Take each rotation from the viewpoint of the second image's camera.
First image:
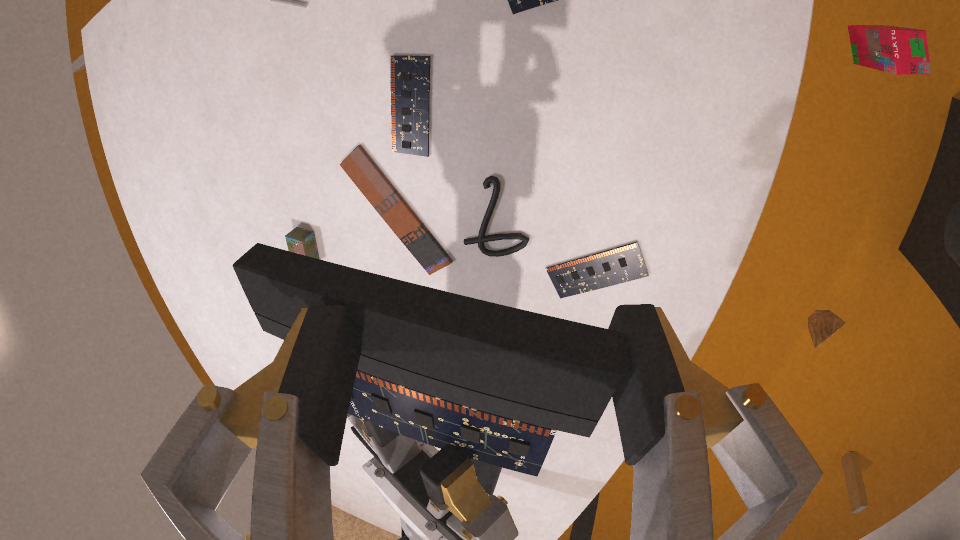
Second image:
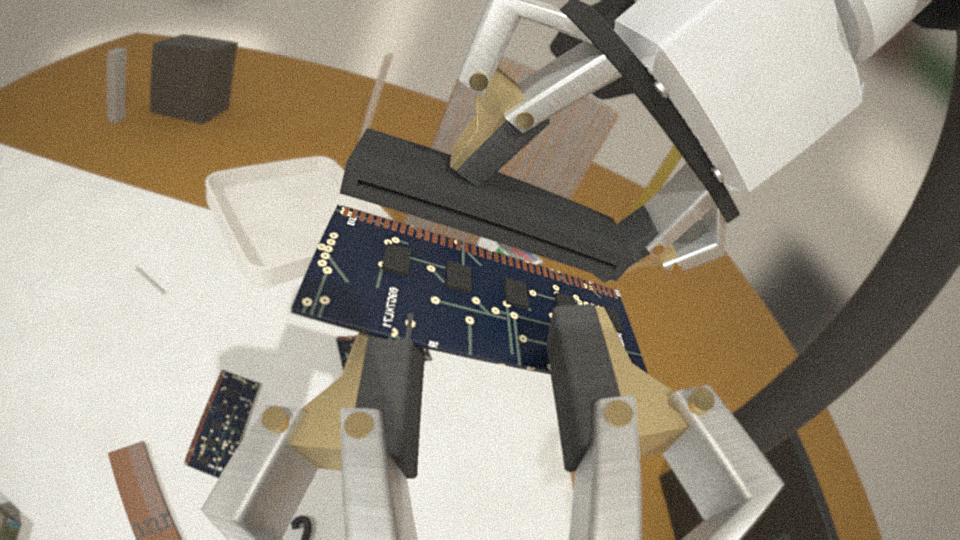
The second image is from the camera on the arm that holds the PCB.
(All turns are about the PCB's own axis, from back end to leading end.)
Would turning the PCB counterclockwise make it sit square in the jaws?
Yes
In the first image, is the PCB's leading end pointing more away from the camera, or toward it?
Toward
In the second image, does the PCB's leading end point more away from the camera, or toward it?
Away
